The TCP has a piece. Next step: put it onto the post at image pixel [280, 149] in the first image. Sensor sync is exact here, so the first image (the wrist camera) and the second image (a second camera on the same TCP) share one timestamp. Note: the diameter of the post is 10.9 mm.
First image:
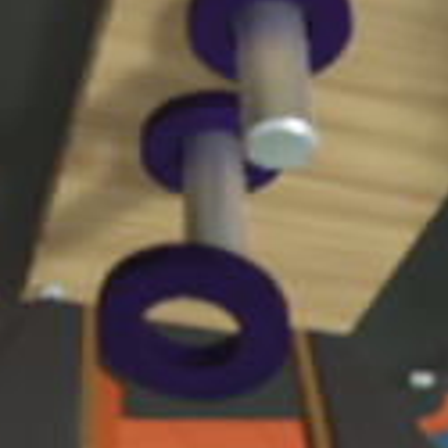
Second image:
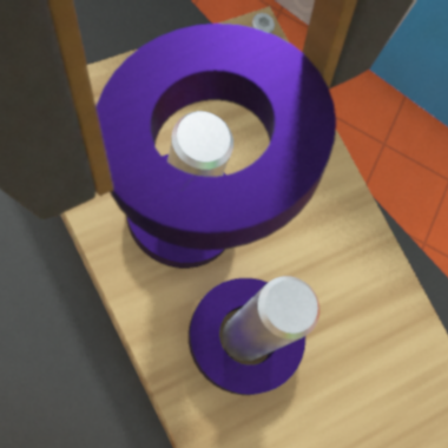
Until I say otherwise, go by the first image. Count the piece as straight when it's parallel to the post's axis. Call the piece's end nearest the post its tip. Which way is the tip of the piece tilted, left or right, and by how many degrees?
Right, 4 degrees

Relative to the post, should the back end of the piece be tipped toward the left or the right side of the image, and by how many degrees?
Toward the right side, 4 degrees

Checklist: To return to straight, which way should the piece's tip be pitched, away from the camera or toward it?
The tip should be pitched 11° toward the camera.

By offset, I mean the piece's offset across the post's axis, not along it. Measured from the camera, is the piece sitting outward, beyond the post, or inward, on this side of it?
Outward

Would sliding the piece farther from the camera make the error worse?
Yes

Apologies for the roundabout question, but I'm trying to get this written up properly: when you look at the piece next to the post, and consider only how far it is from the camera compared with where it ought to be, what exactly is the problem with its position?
It's too far from the camera

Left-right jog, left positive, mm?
-13.5 mm

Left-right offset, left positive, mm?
13.5 mm
